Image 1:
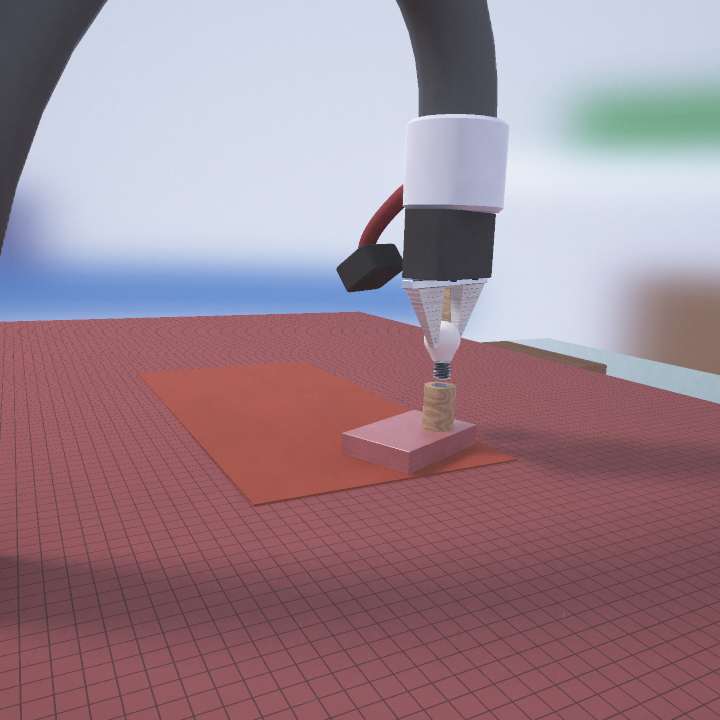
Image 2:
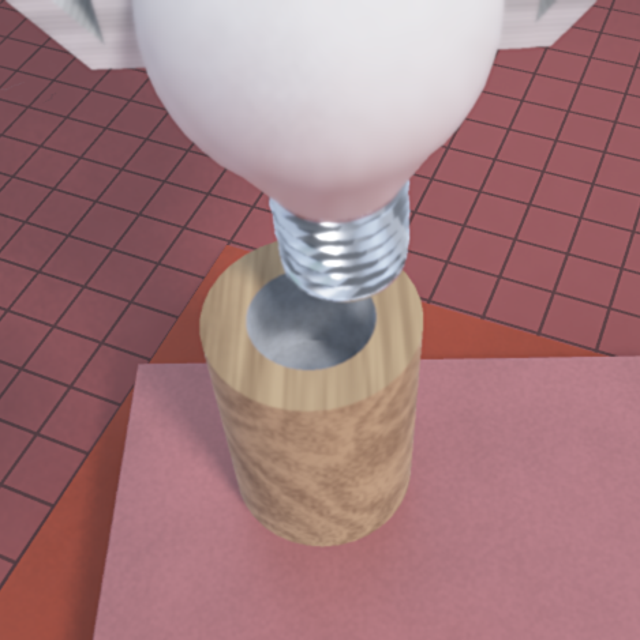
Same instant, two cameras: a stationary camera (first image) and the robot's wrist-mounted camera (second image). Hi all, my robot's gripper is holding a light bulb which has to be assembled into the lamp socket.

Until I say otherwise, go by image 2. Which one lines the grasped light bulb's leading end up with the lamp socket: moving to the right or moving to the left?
left

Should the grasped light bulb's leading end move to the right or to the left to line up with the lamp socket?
left

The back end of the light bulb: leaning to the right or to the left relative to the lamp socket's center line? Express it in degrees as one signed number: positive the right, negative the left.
-3

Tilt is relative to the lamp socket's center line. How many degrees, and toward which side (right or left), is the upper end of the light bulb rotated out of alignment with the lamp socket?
3° to the left

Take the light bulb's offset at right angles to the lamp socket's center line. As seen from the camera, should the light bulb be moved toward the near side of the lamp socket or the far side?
near

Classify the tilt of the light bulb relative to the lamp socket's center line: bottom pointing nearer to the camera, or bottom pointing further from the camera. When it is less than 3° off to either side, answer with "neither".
further

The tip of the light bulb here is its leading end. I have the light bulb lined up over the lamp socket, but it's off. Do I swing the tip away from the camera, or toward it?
Toward the camera.

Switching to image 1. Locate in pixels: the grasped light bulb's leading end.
(442, 378)

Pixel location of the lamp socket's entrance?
(440, 385)

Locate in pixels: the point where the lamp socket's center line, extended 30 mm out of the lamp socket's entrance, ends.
(442, 347)

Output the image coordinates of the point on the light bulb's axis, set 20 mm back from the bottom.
(442, 353)

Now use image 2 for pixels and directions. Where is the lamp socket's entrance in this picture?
(311, 317)

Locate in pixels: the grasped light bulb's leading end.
(345, 252)

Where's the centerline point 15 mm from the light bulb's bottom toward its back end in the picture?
(334, 155)

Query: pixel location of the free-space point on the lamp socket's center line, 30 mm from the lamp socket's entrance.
(292, 94)

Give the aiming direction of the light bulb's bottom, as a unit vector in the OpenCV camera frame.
[0.08, 0.50, 0.86]

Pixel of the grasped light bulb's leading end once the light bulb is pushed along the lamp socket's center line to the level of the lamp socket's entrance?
(346, 291)

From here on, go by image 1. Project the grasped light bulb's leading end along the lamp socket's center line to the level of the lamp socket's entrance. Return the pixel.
(441, 386)

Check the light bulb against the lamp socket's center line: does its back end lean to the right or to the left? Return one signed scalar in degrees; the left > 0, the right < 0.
3
